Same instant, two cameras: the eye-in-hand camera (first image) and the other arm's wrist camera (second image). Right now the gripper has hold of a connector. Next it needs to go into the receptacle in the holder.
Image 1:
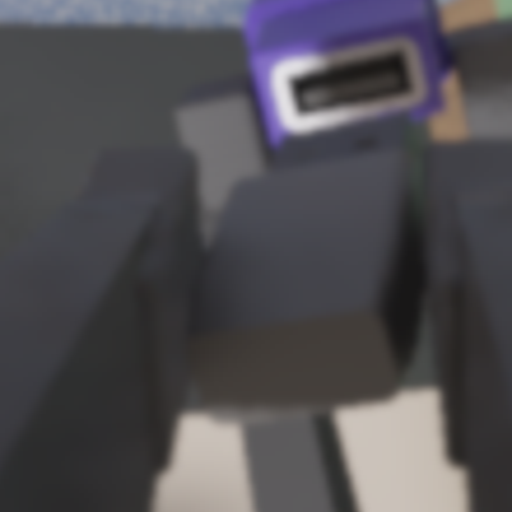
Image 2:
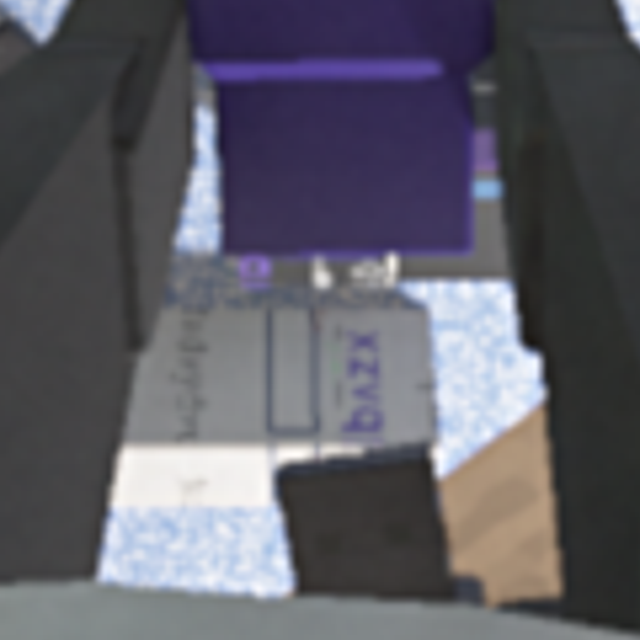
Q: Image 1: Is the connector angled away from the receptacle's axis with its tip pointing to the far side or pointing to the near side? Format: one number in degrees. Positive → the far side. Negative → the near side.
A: -8

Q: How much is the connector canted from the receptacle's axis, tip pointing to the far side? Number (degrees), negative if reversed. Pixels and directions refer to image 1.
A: -8

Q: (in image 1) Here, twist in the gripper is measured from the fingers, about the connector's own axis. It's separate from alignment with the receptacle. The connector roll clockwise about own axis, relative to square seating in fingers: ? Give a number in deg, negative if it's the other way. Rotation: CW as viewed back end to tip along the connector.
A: -13
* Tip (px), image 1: (350, 142)
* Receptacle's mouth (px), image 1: (349, 84)
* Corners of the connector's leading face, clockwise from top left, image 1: (280, 131), (409, 107), (421, 152), (293, 175)
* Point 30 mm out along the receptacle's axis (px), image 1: (351, 191)
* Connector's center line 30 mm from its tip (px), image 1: (303, 325)
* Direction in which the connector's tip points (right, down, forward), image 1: [0.15, -0.47, 0.87]
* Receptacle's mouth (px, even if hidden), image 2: (348, 236)
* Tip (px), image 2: (352, 458)
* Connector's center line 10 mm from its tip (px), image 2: (374, 580)
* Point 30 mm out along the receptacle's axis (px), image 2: (356, 603)
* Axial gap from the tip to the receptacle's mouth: 17.5 mm
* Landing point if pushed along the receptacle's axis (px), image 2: (347, 236)
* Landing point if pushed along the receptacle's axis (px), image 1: (349, 84)

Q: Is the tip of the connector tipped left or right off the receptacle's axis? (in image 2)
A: Left

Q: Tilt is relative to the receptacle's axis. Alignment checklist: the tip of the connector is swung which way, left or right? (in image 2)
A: left
